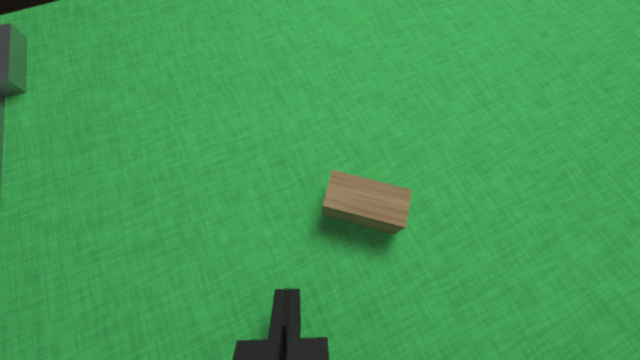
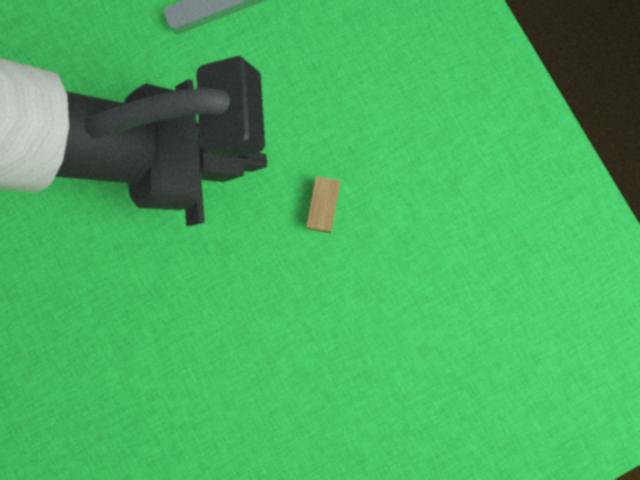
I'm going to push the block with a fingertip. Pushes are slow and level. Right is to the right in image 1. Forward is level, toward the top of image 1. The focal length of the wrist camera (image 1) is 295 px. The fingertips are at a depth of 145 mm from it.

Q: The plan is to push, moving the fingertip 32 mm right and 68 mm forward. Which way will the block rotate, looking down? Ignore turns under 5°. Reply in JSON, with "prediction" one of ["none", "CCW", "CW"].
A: {"prediction": "CW"}

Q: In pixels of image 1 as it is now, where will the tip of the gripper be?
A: [348, 176]

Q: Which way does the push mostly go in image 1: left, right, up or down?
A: up

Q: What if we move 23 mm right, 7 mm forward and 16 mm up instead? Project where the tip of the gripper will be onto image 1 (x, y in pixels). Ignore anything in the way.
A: [337, 290]

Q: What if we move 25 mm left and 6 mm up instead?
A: [233, 305]

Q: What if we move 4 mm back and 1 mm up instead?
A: [287, 313]

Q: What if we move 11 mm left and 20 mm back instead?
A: [262, 350]
